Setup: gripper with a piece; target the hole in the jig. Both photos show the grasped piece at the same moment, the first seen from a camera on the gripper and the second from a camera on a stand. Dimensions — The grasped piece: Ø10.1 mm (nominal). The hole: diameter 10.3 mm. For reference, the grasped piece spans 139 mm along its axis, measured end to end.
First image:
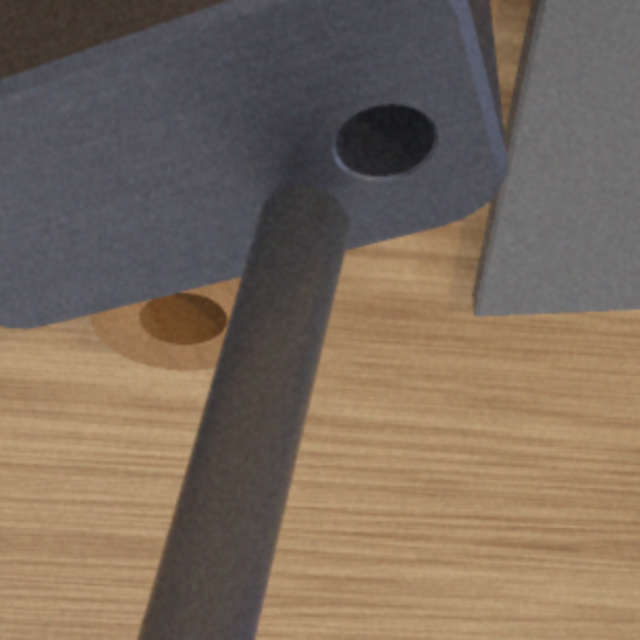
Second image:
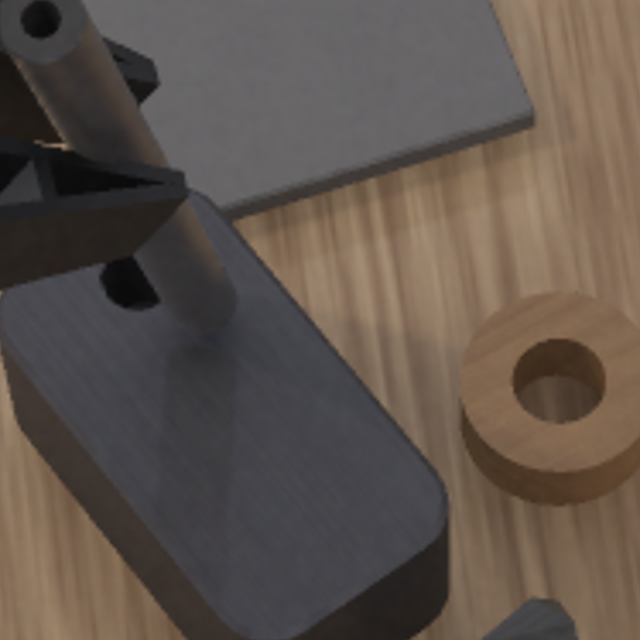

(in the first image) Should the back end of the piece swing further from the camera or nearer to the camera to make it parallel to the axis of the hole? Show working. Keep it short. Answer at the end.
If it were straight, the piece would be seen about 51° from end-on
It's seen about 43° from end-on
Its back end leans 51 - 43 = 8° nearer to the camera, so its leading end points further from the camera
Answer: Further
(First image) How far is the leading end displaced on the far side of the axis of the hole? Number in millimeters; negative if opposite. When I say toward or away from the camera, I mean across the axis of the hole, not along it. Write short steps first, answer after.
The first image: leading end at [304, 223], hole at [385, 144]
The second image: leading end at [202, 300], hole at [138, 276]
Let g be the gap along the axis, d the offset away from the first image's camera, and s the offset to the right in the first image
s ≈ -8.8 mm
In the first image it looks 7.0 mm out along the axis: 0.74 g + 0.67 d + 0.03 s = 7.0
In the second image it looks 8.5 mm across the axis (right is positive): 0.98 d - 0.22 s = 8.5
Solving: g = 3.8 mm, d = 6.7 mm
Answer: 6.7
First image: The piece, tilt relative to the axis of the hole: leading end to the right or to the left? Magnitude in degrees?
11° right
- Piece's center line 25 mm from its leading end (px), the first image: [258, 400]
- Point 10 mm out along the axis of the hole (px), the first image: [389, 222]
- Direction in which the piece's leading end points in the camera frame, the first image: [0.22, -0.86, 0.47]
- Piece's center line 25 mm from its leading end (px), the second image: [178, 259]
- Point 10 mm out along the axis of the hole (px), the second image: [133, 244]
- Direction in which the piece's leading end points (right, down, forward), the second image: [0.08, 0.14, 0.99]
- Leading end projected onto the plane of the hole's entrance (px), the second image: [203, 311]
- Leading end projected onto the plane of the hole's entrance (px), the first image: [304, 196]
